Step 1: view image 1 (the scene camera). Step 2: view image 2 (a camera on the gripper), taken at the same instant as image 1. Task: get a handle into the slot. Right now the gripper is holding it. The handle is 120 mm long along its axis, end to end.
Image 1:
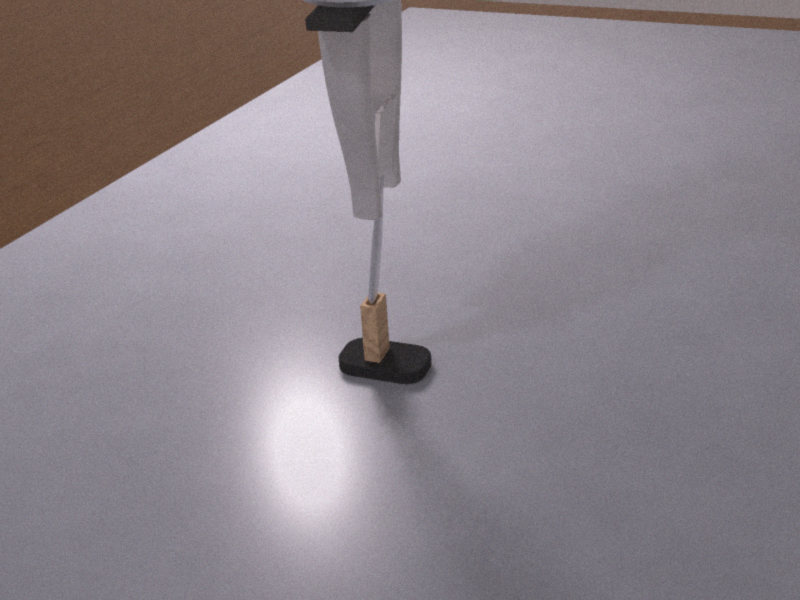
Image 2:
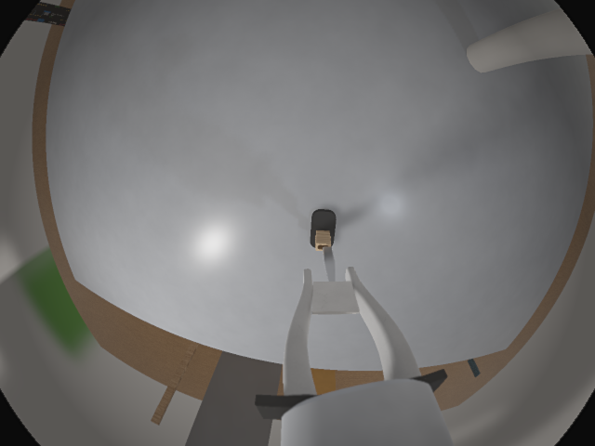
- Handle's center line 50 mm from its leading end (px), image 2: [329, 266]
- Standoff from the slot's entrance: 2.1 mm
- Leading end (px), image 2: [327, 247]
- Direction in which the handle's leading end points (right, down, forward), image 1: [-0.07, 0.84, 0.54]
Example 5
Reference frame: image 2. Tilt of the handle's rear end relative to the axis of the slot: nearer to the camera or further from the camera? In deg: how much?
Nearer, 8 degrees
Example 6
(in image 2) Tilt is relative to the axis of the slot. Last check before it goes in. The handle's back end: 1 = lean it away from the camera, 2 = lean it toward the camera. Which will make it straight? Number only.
1
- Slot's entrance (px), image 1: [373, 299]
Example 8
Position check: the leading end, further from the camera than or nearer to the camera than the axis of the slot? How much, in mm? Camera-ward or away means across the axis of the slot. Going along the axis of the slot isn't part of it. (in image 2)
Nearer, 0.9 mm
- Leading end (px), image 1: [372, 300]
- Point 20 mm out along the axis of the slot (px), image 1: [370, 269]
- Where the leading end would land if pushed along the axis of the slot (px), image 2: [327, 246]
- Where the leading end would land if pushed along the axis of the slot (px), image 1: [373, 303]
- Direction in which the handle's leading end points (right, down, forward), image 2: [0.08, -0.24, 0.97]
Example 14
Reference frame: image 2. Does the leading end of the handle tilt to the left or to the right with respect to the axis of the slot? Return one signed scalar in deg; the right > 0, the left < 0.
-1
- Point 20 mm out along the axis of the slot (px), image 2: [323, 256]
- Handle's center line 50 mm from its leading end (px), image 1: [378, 223]
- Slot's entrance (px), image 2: [323, 247]
